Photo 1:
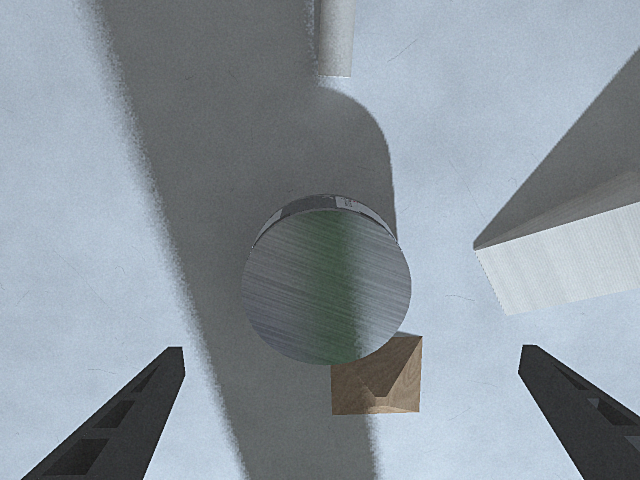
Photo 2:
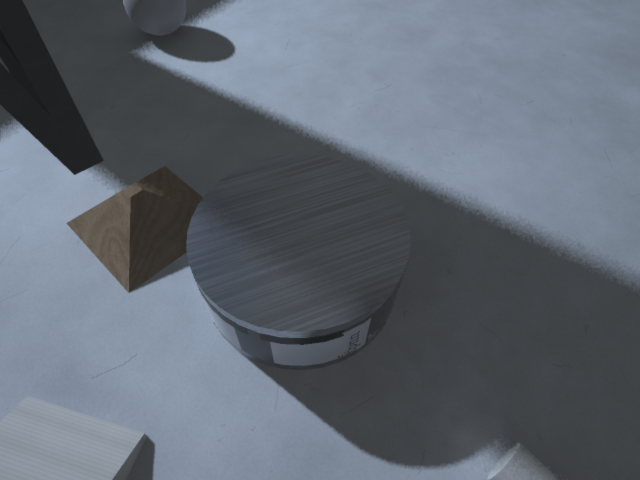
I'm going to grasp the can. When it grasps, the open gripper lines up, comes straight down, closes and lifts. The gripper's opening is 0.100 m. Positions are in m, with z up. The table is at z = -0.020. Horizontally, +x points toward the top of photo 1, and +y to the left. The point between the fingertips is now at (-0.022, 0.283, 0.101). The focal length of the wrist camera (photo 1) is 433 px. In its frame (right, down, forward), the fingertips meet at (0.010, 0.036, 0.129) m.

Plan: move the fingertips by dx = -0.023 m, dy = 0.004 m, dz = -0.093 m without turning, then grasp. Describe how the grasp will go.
It's held firmly, and lifts cleanly.
